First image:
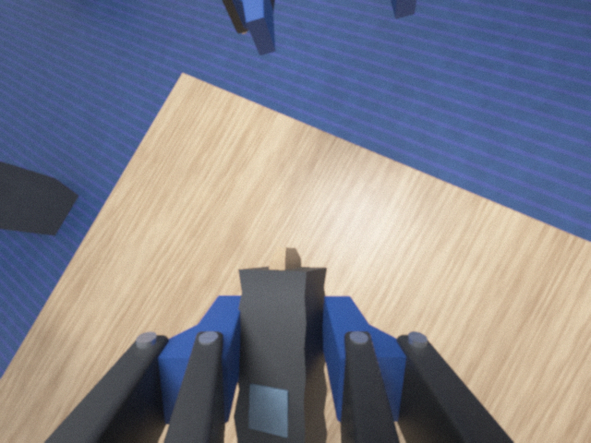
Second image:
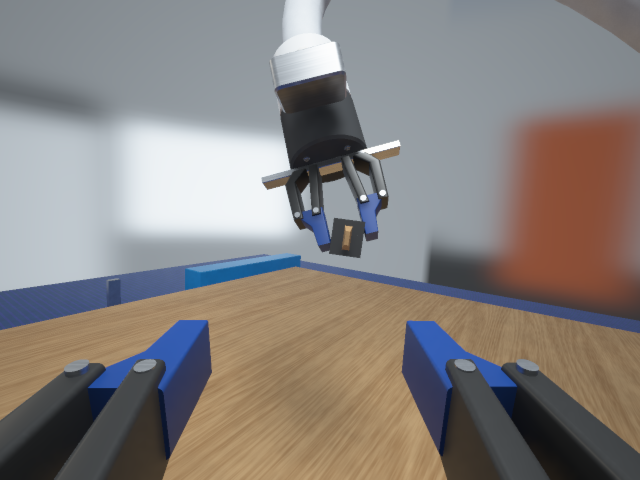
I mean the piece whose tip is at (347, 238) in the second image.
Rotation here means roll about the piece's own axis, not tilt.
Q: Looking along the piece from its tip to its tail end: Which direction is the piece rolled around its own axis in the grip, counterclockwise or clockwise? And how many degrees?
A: Clockwise, 22 degrees
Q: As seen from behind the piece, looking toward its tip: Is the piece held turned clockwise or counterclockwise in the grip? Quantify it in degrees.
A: Counterclockwise, 22 degrees
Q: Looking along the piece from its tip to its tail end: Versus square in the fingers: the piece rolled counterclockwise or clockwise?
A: Clockwise
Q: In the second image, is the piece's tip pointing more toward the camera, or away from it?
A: Toward
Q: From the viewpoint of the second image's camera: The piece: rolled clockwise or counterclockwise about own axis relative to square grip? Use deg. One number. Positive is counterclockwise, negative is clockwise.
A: -22
